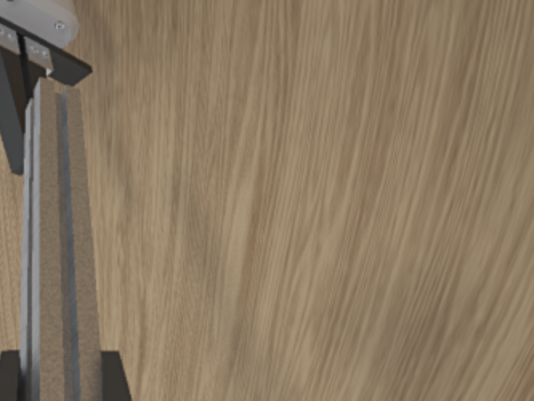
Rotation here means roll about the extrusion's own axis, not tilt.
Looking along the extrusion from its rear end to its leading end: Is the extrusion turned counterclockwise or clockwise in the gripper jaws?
clockwise

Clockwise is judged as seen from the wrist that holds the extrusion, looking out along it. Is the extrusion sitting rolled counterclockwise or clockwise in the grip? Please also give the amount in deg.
clockwise, 21°
